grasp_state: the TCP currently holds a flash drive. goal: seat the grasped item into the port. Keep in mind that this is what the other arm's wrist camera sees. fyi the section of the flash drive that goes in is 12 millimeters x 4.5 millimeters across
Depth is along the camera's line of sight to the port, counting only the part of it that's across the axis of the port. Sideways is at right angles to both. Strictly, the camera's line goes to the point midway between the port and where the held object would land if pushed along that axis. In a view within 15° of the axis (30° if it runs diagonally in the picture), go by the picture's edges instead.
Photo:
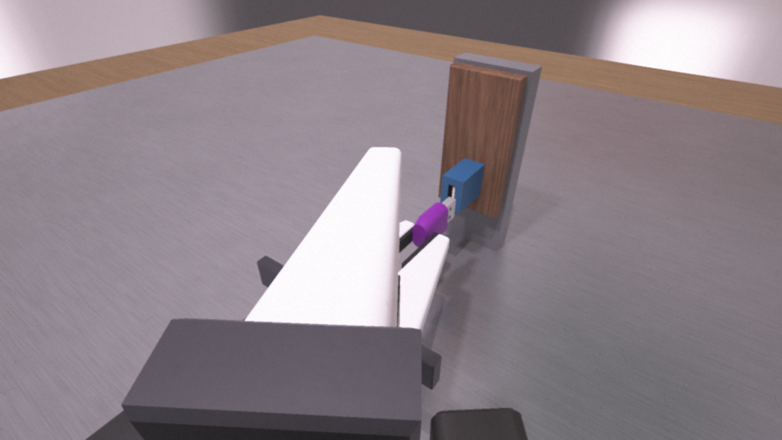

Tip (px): [451, 206]
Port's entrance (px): [451, 194]
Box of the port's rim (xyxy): [446, 184, 455, 204]
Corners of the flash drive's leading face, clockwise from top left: [448, 196], [456, 199], [454, 217], [447, 214]
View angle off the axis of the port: 40 degrees
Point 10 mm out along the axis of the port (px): [442, 202]
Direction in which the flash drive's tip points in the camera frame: [0.59, -0.46, 0.66]
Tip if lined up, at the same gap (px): [439, 204]
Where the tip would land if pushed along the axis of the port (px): [463, 196]

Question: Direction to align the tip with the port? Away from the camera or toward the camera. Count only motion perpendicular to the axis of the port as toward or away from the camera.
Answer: Away

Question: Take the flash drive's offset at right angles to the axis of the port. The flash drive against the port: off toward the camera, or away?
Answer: toward the camera

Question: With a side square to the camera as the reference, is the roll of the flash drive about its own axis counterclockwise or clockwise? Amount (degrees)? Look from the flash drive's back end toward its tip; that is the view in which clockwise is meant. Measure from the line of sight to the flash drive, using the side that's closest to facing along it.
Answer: Counterclockwise, 34 degrees

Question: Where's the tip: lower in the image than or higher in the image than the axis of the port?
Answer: Lower

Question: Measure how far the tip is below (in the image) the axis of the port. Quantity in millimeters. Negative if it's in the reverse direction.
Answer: 5
